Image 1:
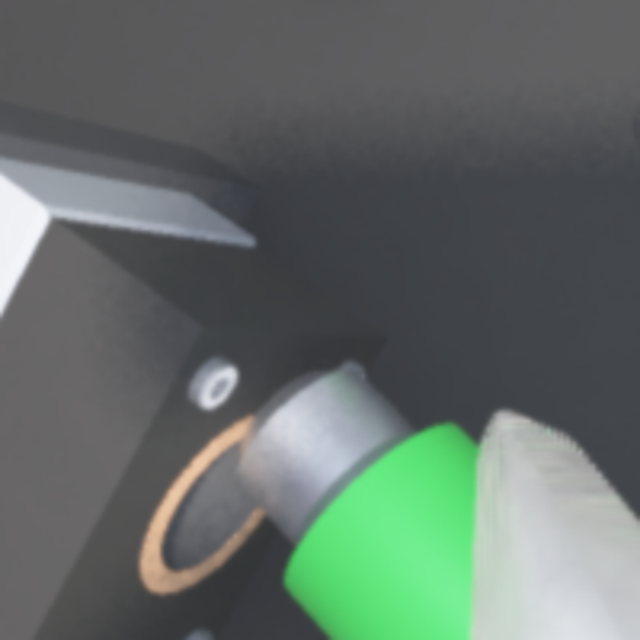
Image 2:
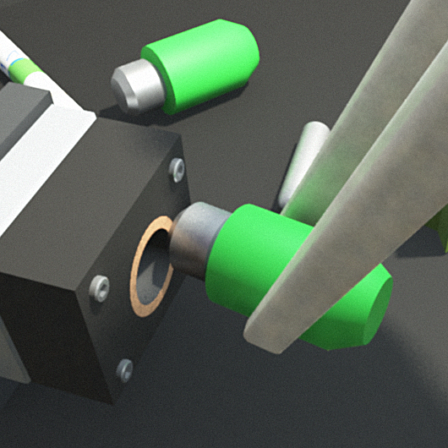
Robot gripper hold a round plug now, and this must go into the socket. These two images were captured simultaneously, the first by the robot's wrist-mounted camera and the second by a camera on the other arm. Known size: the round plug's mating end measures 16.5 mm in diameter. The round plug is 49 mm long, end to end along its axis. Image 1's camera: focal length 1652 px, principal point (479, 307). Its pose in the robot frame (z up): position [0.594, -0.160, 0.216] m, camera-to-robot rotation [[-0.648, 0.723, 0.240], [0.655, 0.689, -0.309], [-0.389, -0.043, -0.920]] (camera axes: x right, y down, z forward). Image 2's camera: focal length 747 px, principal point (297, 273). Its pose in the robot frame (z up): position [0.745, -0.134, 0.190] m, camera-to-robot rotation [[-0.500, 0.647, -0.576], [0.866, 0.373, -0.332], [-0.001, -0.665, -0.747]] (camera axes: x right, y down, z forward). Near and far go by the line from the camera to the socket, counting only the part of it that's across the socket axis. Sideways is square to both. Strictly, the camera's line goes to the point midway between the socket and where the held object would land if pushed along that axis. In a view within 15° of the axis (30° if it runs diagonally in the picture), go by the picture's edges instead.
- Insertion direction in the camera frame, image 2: [-0.95, -0.23, 0.20]
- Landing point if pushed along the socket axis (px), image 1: (277, 406)
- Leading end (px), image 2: (181, 233)
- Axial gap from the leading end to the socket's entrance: 0.12 cm
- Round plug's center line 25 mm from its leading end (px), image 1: (450, 589)
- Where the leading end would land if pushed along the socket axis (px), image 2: (176, 232)
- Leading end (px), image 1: (285, 412)
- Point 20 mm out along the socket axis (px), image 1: (367, 616)
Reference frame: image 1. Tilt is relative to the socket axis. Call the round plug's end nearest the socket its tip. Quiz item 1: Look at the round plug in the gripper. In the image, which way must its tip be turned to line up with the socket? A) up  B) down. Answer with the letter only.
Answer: B
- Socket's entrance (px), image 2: (154, 266)
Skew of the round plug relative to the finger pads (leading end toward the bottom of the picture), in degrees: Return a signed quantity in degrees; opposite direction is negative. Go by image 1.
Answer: -16.8
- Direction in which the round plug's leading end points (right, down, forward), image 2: [-0.88, -0.35, 0.31]
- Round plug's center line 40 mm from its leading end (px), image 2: (340, 295)
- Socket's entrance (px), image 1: (220, 502)
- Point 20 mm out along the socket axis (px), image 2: (240, 287)
